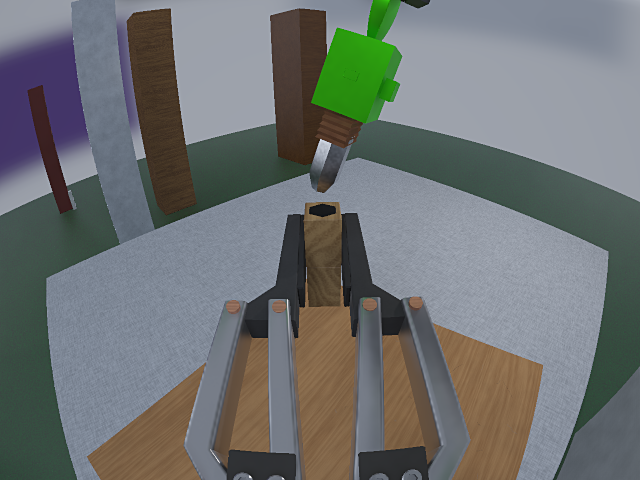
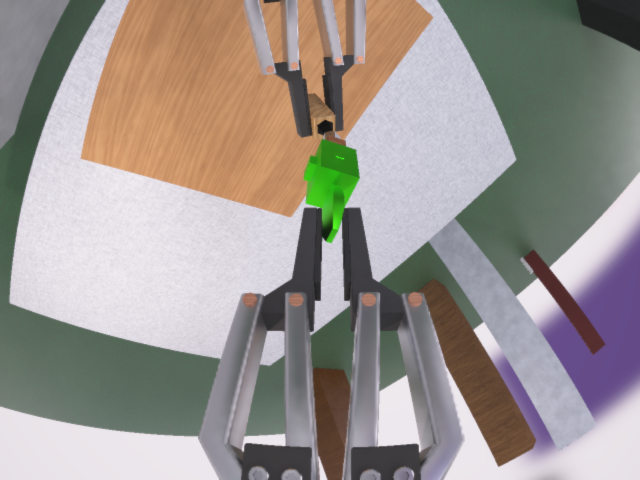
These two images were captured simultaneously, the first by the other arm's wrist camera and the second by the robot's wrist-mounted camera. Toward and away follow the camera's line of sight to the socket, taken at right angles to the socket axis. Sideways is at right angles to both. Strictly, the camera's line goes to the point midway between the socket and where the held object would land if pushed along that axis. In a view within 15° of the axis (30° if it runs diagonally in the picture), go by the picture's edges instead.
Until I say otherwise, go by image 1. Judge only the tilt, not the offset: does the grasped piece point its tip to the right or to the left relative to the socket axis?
left
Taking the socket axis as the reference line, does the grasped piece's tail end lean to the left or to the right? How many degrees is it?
19° right
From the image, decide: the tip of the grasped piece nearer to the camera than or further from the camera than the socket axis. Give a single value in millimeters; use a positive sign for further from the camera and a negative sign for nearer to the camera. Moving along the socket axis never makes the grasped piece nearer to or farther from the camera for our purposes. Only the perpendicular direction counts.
1
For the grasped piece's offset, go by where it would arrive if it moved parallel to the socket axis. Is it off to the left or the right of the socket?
left
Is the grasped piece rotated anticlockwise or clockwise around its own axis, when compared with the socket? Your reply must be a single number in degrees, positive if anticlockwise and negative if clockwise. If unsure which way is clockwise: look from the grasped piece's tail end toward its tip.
-21
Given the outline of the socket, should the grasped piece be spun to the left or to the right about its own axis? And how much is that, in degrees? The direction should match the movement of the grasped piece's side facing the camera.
21° right
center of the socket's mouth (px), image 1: (322, 210)
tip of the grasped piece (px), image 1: (319, 189)
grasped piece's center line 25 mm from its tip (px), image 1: (340, 128)
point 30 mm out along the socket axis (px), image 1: (320, 135)
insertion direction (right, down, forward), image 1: [0.02, 0.85, 0.52]
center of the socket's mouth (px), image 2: (325, 127)
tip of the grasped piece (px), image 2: (331, 134)
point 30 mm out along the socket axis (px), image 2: (342, 150)
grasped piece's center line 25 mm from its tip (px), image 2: (331, 155)
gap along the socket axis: 8 mm
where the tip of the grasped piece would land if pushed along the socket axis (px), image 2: (326, 129)
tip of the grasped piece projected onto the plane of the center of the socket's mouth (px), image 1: (319, 208)
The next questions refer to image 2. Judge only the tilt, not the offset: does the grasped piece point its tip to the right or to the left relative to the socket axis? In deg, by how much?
16° right
